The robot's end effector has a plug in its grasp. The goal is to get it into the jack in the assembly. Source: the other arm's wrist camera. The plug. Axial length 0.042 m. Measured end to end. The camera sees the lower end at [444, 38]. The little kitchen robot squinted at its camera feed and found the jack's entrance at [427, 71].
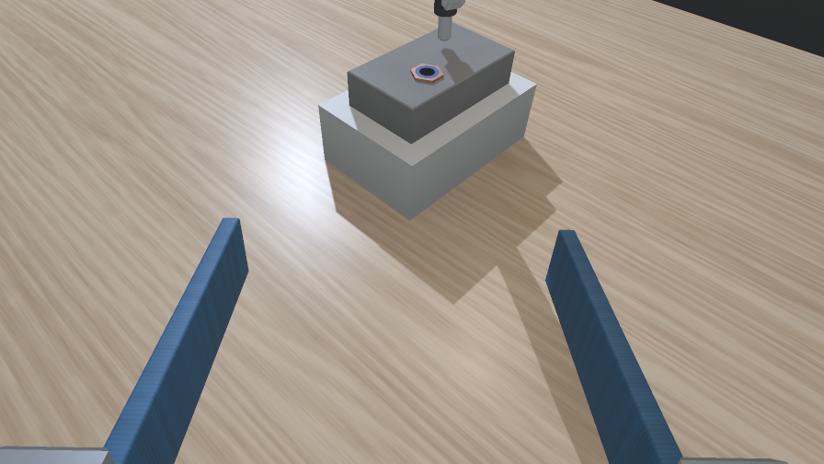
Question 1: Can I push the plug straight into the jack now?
No. Tilt the plug's upper end 2° to the right, pivoting on its lower end. Move the plug 5.8 mm to the left and 23.3 mm nearer to the camera. Then push it straight in.
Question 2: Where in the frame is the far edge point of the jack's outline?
[427, 67]
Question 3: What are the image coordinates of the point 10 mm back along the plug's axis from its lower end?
[445, 14]
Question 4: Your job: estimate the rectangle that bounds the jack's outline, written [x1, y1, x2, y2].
[419, 67, 434, 76]
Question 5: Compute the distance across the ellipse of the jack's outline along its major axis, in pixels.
16
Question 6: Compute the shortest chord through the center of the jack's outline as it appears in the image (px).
8
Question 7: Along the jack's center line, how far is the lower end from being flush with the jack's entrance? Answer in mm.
2.1 mm
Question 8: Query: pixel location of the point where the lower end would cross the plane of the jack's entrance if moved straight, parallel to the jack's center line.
[443, 43]
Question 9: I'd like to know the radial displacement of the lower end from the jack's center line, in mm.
24.0
